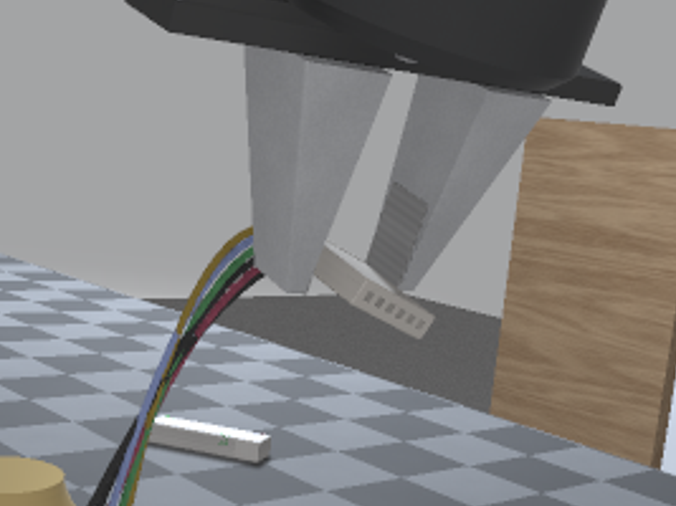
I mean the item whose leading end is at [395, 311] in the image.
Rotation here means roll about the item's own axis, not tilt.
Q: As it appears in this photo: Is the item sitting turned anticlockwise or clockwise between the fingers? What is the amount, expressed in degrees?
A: clockwise, 21.6 degrees
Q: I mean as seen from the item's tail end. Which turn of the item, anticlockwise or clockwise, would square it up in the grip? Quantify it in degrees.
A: clockwise, 21.6 degrees
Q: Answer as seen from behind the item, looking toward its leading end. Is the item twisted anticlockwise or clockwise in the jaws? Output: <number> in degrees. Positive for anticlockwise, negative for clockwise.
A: 21.6
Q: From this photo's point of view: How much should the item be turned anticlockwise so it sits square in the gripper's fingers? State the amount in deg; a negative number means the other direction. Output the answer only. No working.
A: 21.6
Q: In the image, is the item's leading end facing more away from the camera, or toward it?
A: toward
